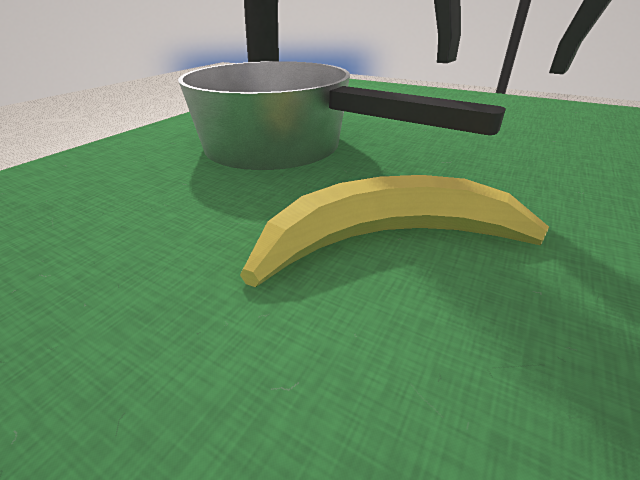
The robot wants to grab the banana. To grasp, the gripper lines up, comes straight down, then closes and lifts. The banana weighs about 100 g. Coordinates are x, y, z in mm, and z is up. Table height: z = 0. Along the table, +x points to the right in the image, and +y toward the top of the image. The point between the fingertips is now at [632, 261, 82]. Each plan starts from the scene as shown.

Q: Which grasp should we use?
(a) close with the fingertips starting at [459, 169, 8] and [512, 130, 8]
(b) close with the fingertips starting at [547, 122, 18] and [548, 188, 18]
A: (a)

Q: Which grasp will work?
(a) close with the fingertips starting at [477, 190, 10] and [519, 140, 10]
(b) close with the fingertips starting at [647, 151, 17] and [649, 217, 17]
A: (a)

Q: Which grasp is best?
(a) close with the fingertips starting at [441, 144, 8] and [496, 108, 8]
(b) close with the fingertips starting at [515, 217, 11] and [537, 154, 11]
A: (b)

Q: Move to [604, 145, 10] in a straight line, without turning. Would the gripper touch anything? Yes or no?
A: Yes

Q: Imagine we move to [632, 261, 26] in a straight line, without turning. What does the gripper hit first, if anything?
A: Nothing
